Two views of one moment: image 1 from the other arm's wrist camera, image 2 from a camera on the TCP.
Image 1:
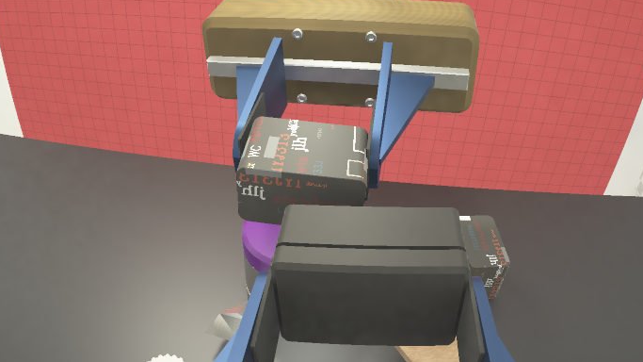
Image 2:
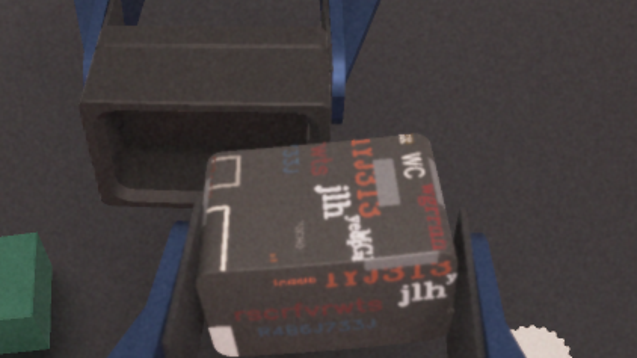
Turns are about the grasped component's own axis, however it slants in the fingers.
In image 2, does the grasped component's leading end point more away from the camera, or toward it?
Away
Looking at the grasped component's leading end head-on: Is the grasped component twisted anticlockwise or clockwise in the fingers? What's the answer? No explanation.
Clockwise
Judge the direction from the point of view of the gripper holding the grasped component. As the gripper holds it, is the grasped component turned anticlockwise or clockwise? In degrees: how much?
Anticlockwise, 6°
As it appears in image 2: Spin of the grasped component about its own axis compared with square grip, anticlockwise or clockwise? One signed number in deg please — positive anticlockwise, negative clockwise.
6
